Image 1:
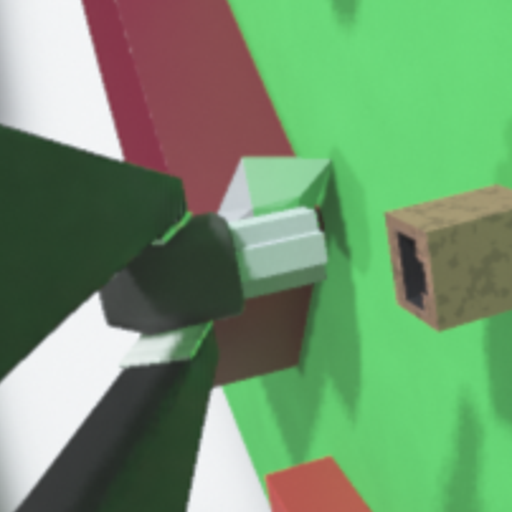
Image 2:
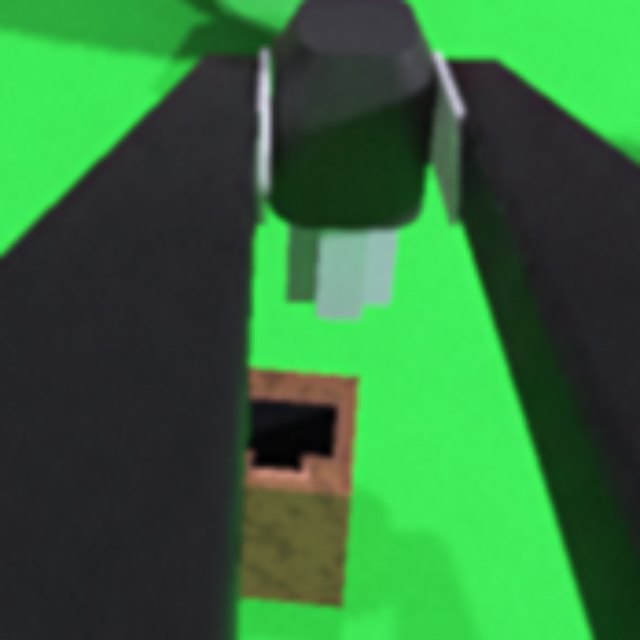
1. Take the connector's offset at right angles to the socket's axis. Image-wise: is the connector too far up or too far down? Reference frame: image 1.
Too far up
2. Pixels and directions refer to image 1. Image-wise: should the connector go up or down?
Down
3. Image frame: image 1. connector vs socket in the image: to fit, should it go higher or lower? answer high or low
low
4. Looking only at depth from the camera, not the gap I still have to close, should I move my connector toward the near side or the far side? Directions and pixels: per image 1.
Toward the near side.
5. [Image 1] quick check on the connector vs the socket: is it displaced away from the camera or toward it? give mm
away from the camera, 9.1 mm
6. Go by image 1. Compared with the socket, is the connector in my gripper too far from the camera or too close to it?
It's too far from the camera.
